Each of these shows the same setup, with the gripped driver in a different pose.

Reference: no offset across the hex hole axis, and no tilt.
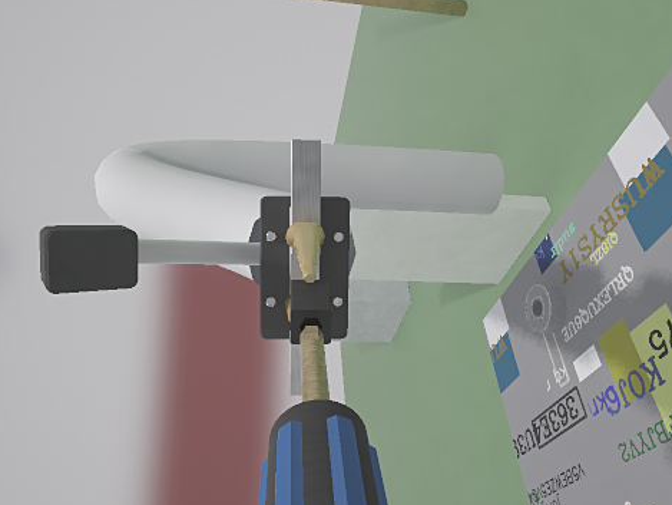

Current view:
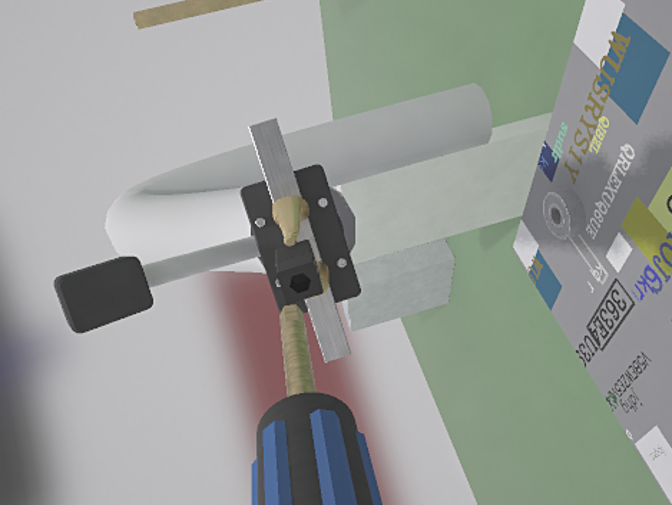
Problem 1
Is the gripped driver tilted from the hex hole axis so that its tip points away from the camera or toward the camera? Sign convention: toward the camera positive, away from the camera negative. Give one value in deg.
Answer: 6
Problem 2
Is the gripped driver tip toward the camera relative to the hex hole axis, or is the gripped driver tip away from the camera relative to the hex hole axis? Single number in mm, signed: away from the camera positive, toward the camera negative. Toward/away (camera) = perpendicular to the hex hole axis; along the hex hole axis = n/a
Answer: 2
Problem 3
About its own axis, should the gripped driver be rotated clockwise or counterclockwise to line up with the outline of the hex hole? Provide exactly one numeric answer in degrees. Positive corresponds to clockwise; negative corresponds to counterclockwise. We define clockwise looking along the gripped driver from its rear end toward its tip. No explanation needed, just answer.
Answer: -11
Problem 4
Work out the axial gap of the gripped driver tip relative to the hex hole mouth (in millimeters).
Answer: 20

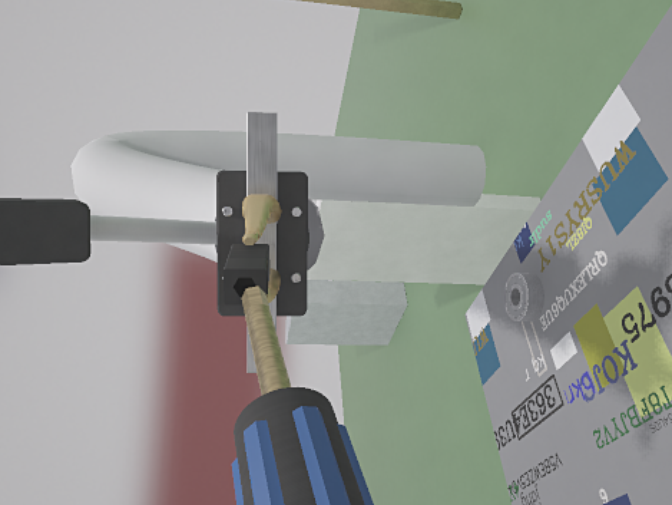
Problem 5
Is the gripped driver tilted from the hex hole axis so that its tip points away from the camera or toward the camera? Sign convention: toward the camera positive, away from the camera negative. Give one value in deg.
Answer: 9
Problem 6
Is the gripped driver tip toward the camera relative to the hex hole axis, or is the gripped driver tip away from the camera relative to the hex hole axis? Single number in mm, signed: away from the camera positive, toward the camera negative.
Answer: -2
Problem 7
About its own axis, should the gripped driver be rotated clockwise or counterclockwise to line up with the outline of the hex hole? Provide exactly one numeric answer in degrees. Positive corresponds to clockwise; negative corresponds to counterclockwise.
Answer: 6
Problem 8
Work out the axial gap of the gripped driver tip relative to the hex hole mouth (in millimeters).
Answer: 11

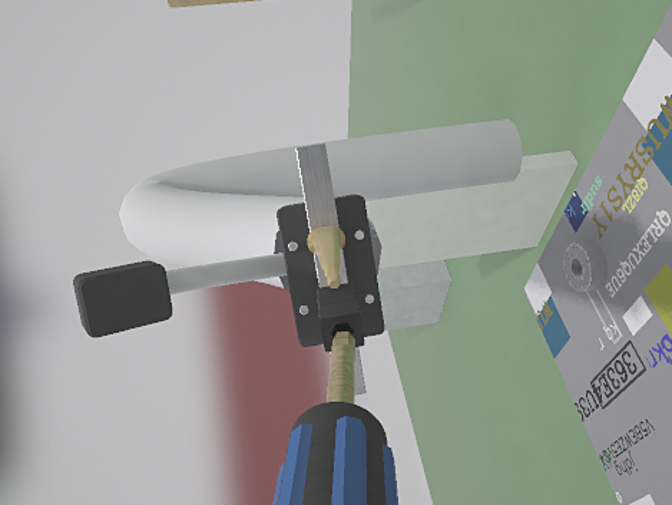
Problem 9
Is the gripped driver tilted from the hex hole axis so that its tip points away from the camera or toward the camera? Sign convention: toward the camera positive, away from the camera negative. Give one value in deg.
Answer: -3
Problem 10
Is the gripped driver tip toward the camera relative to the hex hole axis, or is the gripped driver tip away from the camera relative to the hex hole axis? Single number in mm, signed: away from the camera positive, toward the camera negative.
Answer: 0
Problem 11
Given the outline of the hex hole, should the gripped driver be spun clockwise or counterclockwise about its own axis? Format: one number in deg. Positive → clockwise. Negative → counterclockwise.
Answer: -2
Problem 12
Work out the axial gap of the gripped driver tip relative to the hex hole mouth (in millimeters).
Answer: 5

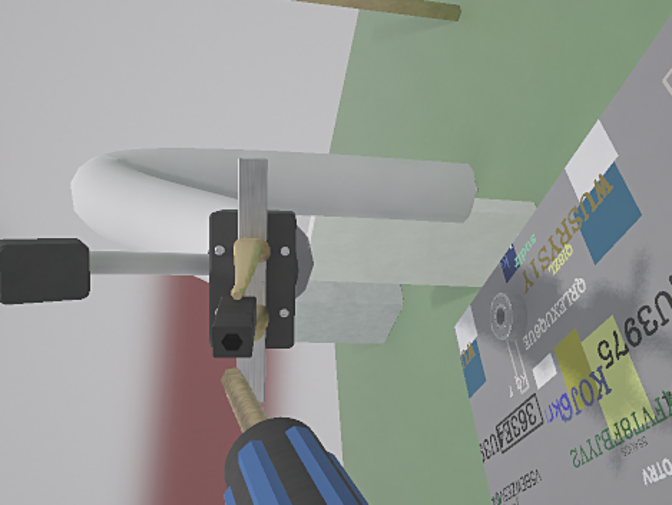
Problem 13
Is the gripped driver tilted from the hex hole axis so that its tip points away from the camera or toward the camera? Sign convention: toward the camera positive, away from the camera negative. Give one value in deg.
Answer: -13
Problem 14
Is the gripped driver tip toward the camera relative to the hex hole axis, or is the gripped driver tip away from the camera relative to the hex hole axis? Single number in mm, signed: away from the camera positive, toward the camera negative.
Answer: 1
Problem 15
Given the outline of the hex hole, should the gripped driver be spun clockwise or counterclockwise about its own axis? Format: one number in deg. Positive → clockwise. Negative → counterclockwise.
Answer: 2
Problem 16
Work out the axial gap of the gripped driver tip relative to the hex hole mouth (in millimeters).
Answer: 21

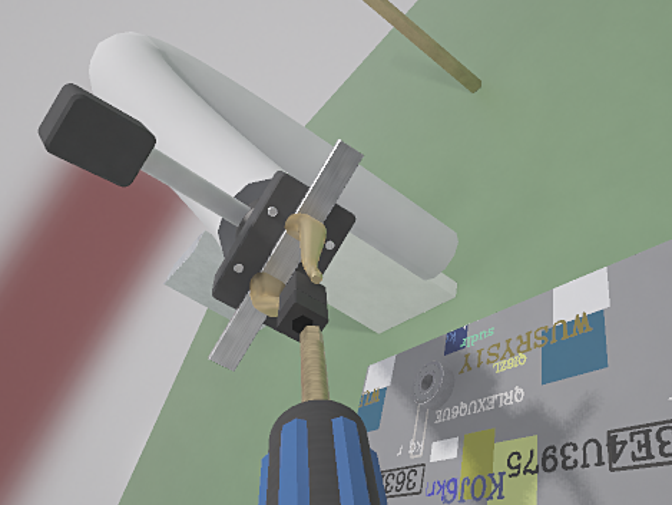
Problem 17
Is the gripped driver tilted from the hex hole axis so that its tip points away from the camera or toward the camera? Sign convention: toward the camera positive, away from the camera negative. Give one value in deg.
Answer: -2
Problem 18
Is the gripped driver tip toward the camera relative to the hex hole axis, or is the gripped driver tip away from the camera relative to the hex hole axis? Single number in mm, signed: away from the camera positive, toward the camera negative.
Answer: -2
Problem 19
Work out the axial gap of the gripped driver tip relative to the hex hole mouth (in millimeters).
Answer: 9
